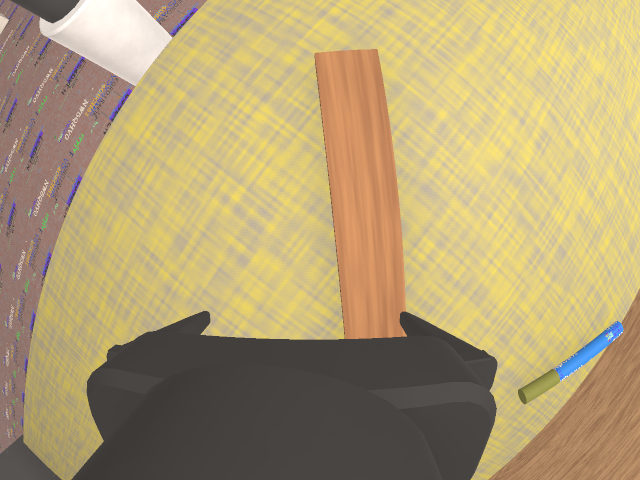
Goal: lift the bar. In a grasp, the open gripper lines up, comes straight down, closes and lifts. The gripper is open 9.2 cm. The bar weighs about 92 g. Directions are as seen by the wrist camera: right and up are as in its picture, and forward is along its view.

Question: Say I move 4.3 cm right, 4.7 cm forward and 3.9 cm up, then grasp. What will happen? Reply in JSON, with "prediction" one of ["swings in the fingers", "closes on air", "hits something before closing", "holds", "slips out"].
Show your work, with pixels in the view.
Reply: Open fingertips: [301, 238] and [444, 237]
Their height above the table: 0.9 cm
Way in: clear.
The fingers overlap it by 0.6 cm from their tips.
Width at the pads: 4.0 cm
Once gripped, the pads press on it about 5° from head-on.
Weight: about 92 g
Center of mass: [367, 236], 0.1 cm horizontally from the middle of where it's gripped
The pads can hold that.
Answer: {"prediction": "holds"}

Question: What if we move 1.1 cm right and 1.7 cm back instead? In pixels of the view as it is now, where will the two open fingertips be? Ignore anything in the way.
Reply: [219, 328] and [433, 326]

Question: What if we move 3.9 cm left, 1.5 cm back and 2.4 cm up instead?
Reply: [125, 269] and [316, 272]

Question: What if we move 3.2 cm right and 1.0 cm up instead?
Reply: [273, 300] and [461, 295]
